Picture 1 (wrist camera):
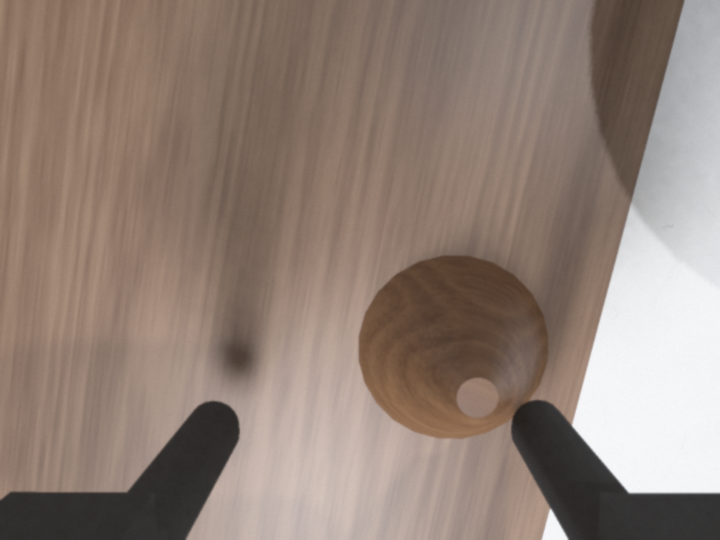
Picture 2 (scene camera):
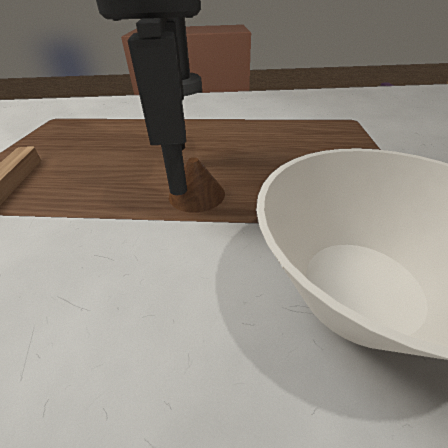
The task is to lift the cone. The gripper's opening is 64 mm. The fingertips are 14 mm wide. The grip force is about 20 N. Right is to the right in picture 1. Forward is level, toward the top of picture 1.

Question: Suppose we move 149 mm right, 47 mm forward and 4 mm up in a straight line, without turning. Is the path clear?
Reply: No.
